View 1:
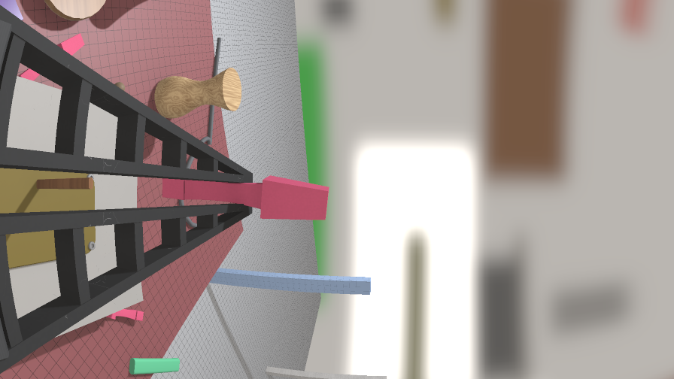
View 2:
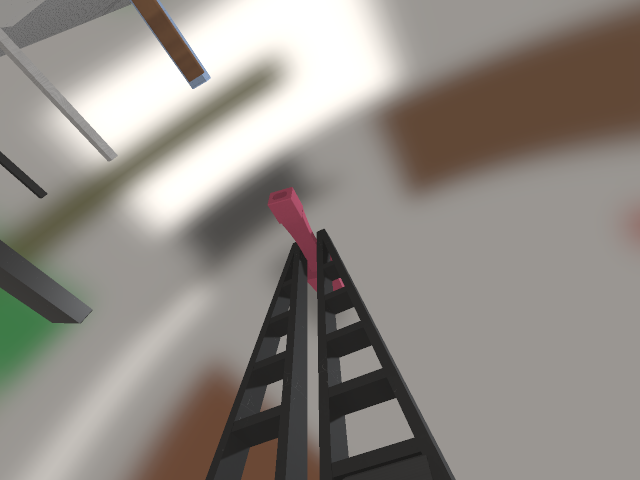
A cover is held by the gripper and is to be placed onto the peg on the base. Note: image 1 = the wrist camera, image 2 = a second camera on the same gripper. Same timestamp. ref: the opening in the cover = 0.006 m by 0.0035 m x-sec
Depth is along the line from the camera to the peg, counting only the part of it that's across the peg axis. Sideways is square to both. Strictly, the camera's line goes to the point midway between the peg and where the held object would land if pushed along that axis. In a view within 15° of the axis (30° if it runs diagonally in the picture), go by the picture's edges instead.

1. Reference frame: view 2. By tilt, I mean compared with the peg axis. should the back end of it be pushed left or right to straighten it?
right
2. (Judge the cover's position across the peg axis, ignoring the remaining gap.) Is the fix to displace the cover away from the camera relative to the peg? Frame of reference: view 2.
No
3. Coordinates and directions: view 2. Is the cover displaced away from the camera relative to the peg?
Yes
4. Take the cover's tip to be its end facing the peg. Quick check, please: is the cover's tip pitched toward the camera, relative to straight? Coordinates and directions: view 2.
Yes
